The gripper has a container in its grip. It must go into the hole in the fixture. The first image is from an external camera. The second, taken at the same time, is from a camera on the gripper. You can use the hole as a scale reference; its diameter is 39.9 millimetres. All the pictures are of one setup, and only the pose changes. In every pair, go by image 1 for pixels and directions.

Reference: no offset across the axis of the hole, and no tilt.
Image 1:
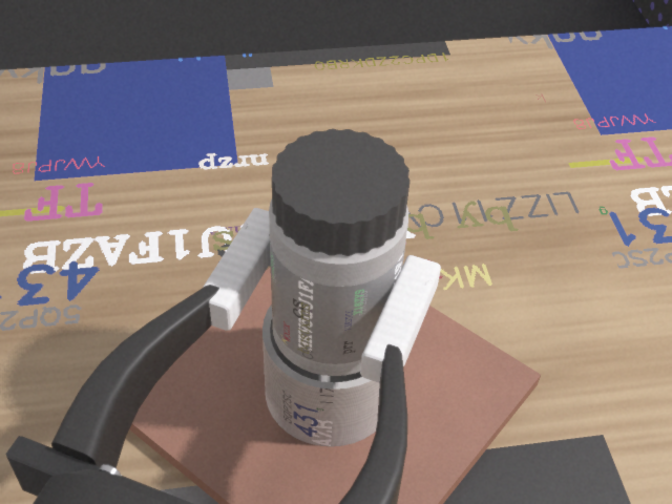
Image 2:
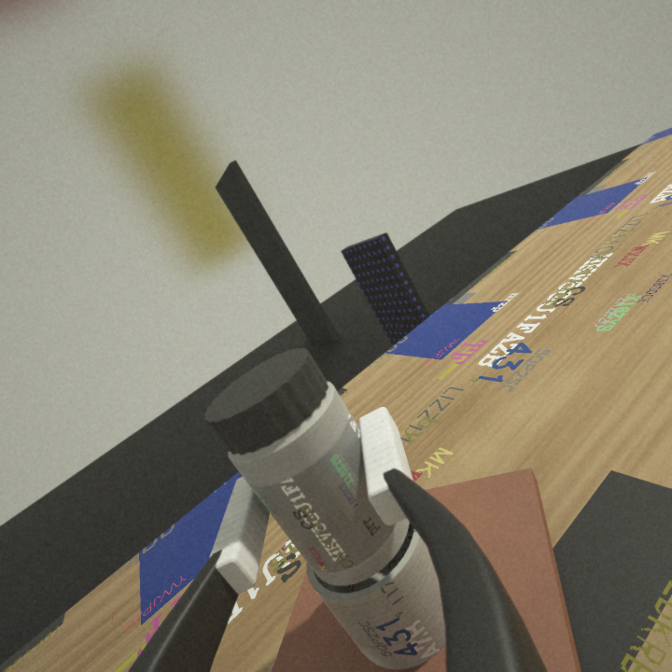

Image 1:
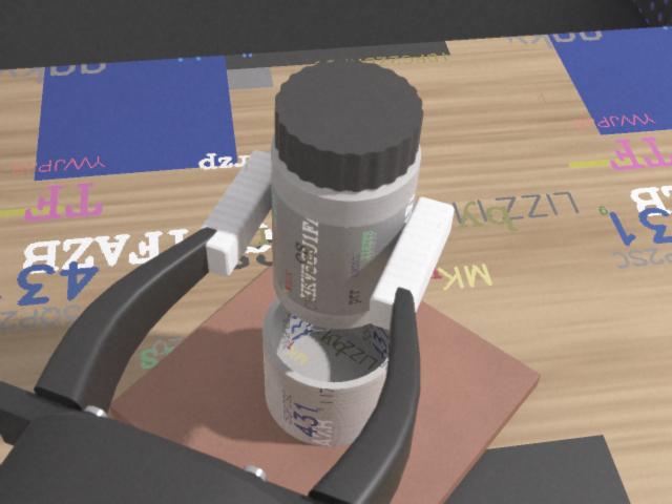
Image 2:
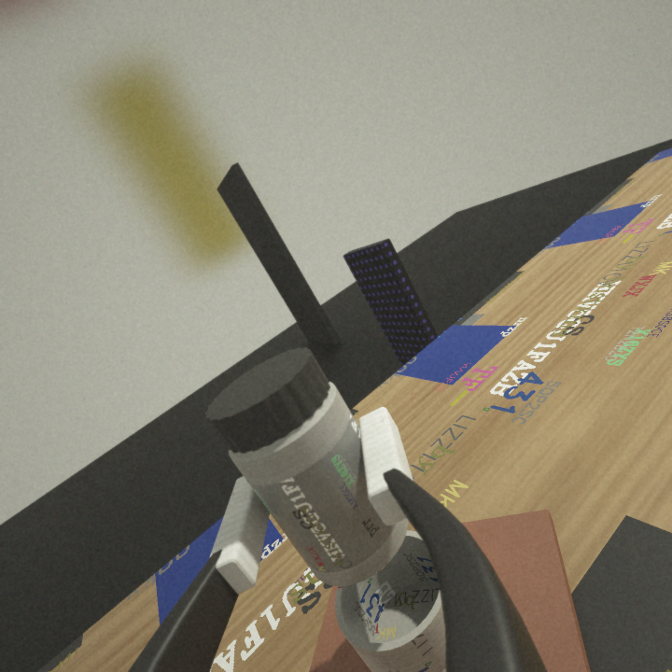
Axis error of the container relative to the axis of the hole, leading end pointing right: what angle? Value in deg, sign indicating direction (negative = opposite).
-1

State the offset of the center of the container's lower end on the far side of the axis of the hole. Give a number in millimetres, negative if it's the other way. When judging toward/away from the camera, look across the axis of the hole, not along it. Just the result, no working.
0.3

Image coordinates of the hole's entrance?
[332, 329]

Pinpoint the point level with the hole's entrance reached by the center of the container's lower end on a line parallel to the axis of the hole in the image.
[334, 328]

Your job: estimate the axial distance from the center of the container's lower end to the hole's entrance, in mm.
23.0 mm

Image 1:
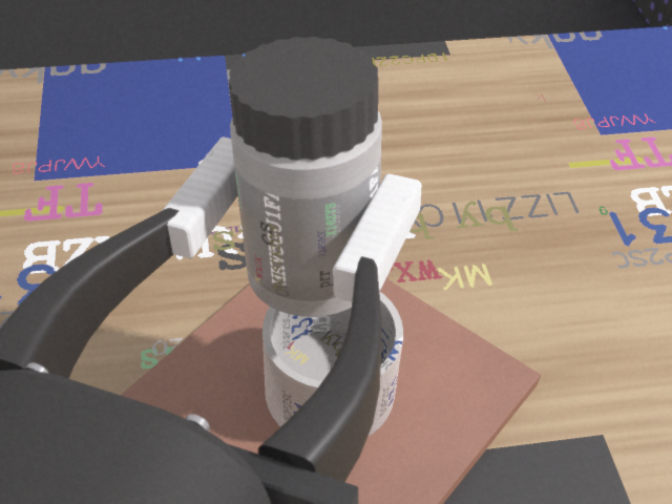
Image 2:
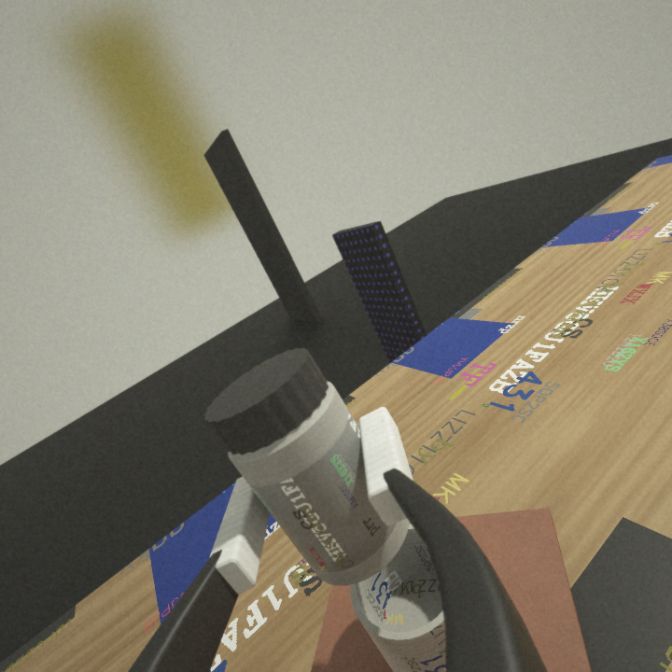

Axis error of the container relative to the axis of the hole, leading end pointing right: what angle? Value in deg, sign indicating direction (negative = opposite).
3

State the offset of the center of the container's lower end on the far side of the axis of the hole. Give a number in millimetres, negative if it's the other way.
-1.4

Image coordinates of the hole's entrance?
[332, 329]

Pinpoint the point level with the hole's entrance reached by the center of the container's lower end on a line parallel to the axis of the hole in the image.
[312, 332]

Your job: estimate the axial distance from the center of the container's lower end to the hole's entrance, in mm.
28.5 mm
